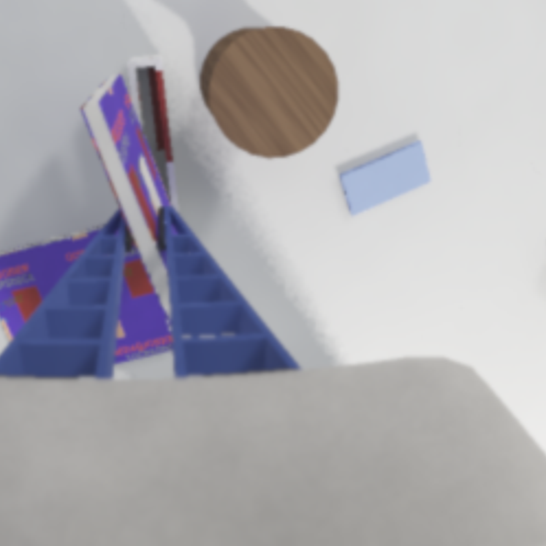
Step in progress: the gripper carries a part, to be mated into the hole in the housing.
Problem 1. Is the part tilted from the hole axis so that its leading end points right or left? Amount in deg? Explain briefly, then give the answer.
Leading end at (147, 162)
50 mm back along its center line: (145, 193)
If it were straight, that would be at (145, 193)
The difference has a component of 0.0 px left
At about 2.61 px/mm, that's 0.0 / 2.61 = 0.0 mm
Its rear end leans asin(0.0 / 50) = 0° that way
Final answer: 0 deg
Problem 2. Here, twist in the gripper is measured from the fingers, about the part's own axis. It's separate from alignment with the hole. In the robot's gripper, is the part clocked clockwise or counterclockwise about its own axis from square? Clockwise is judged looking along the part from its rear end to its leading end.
Counterclockwise
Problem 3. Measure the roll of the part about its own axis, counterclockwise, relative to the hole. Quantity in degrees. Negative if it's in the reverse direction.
+13
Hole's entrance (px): (156, 160)
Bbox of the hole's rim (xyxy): [134, 65, 176, 247]
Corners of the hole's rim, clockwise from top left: (134, 67), (155, 65), (176, 245), (157, 247)
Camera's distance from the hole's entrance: 26.1 cm
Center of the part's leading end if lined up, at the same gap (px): (156, 162)
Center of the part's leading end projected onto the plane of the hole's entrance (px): (147, 160)
